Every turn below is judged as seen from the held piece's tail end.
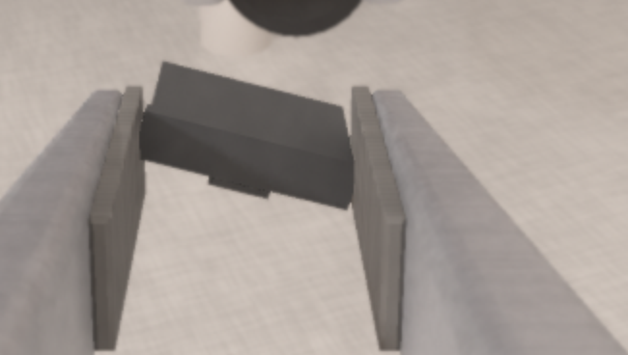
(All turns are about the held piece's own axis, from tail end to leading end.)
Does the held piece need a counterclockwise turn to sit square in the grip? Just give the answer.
Yes

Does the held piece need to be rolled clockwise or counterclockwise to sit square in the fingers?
Counterclockwise
